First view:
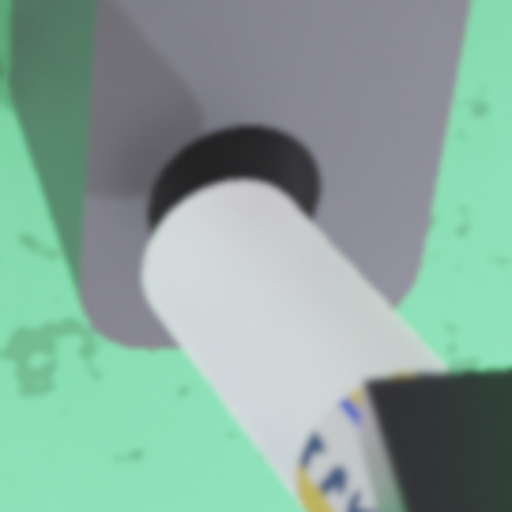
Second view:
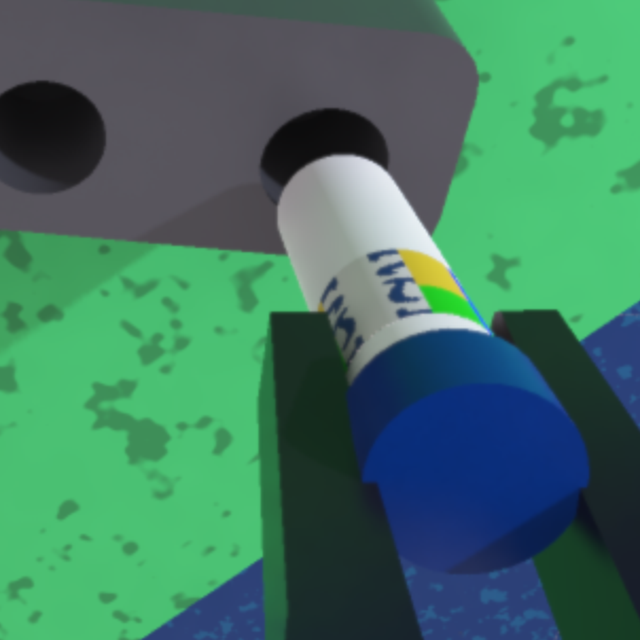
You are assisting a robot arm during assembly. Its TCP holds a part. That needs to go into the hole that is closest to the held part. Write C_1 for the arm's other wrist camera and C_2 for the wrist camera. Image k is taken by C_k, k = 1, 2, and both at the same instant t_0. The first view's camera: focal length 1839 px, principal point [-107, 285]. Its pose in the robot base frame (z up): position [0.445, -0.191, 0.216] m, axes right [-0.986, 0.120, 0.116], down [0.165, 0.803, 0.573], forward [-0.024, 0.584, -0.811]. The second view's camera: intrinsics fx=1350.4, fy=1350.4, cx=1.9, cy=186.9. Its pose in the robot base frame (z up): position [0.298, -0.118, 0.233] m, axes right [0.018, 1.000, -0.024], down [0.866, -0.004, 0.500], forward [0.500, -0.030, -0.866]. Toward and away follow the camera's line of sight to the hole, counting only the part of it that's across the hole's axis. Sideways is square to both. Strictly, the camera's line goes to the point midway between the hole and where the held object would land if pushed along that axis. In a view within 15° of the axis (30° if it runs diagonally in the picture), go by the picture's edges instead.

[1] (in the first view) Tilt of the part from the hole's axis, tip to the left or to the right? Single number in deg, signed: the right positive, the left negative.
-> -10
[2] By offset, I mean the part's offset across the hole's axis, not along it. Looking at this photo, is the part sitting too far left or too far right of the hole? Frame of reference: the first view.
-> It's sitting too far left.
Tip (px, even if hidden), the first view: [219, 252]
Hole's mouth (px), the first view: [234, 201]
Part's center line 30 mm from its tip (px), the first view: [351, 411]
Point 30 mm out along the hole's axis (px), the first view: [316, 365]
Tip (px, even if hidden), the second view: [337, 210]
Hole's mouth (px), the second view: [323, 165]
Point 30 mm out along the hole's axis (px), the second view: [364, 272]
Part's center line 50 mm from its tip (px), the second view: [416, 365]
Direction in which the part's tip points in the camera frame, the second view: [0.05, -0.35, 0.94]
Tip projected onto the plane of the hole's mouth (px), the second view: [328, 186]
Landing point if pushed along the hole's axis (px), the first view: [201, 215]
